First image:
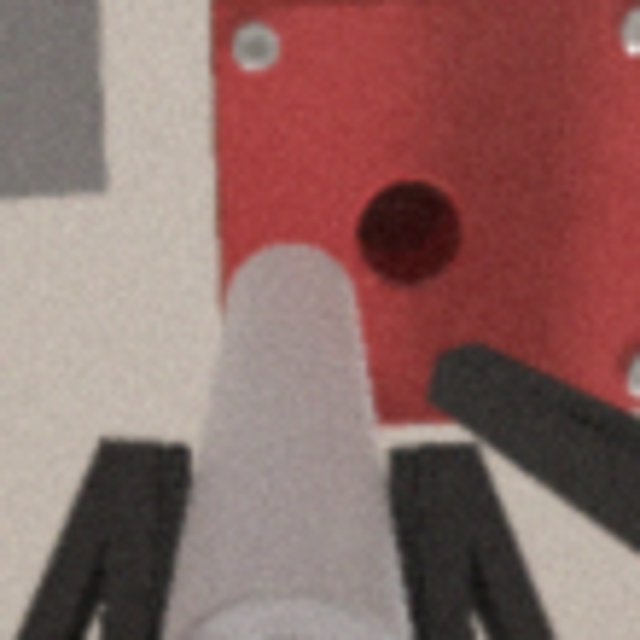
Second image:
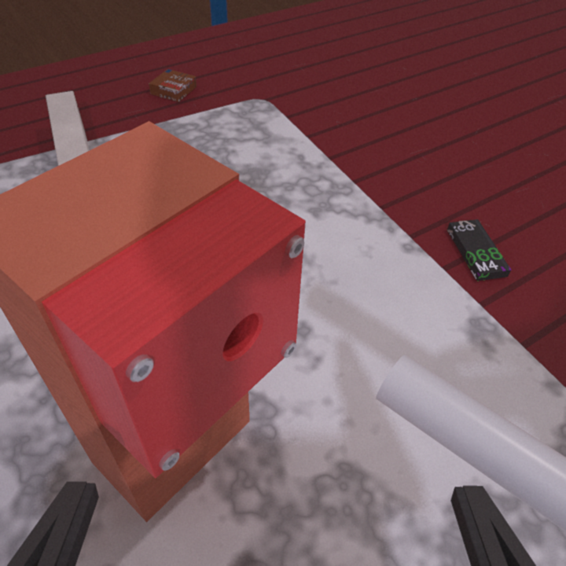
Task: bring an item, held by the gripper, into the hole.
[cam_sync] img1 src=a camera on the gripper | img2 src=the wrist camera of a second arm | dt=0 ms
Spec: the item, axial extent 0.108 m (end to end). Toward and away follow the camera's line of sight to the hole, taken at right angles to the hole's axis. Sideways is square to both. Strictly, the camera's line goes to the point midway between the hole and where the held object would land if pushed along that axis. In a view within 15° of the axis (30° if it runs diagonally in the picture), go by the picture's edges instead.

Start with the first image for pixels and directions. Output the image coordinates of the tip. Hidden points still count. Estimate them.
x=290, y=305

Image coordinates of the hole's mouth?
x=410, y=233

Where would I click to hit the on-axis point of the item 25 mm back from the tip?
x=290, y=357

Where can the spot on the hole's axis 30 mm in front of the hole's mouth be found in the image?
x=434, y=279

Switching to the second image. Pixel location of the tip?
x=391, y=376

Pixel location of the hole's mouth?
x=243, y=337

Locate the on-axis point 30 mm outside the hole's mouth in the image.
x=324, y=399

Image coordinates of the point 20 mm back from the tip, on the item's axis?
x=456, y=420

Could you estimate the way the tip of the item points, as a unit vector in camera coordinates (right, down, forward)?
[-0.77, -0.50, 0.40]

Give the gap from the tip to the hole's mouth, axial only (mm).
39

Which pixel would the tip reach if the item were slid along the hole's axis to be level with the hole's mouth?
x=283, y=302

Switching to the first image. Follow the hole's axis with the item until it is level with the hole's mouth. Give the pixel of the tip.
x=282, y=241

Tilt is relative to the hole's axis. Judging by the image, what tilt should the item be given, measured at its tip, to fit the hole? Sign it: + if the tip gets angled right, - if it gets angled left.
-2°

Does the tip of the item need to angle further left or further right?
Further left

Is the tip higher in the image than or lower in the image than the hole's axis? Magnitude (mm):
1 mm lower

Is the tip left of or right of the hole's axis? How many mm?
18 mm left

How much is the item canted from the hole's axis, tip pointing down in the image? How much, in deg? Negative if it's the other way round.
+1

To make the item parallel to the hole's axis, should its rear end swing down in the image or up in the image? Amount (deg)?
1 degree down

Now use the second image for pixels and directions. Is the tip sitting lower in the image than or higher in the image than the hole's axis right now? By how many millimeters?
15 mm higher

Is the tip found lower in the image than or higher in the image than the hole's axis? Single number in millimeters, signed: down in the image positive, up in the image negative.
-15
